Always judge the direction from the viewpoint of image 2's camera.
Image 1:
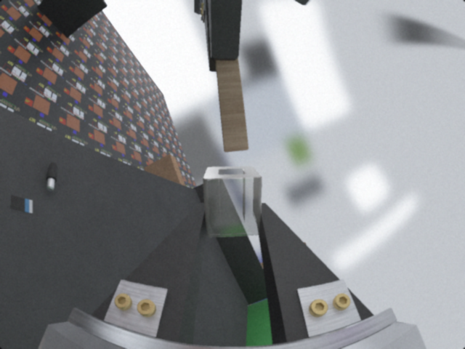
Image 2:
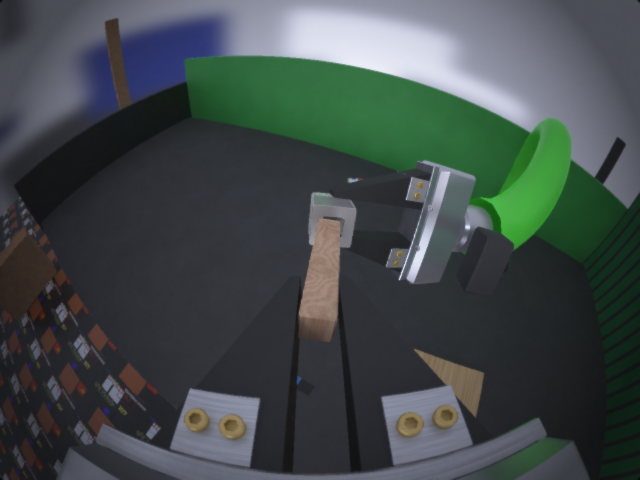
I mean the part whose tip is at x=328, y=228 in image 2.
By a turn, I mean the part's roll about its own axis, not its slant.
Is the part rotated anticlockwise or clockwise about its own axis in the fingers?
Clockwise
